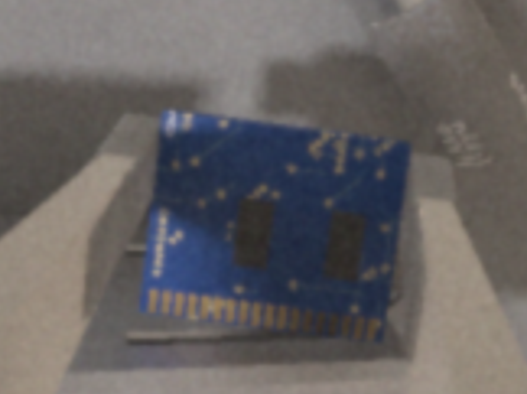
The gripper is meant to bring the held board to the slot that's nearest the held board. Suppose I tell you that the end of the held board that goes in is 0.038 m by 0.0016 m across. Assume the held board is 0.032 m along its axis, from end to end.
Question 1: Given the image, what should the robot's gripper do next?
Tilt the held board's rear end 5 degrees toward the camera, pivoting on its leading end. Roll it 16 degrees counterclockwise, as seen from its rear end. Shift the held board 0.8 mm left and 0.7 mm away from the camera. Then slide it straight in.
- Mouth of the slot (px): (255, 335)
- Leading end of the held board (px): (261, 326)
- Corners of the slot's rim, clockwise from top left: (129, 335), (370, 328), (373, 335), (129, 343)
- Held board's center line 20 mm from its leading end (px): (277, 203)
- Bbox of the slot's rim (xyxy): [129, 328, 373, 343]
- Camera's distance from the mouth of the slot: 15.0 cm
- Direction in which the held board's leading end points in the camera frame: [-0.14, 0.98, 0.11]
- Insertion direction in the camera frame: [-0.14, 0.97, 0.20]
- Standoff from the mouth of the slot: 2.1 mm
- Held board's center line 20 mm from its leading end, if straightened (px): (277, 207)
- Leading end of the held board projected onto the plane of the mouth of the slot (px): (259, 338)
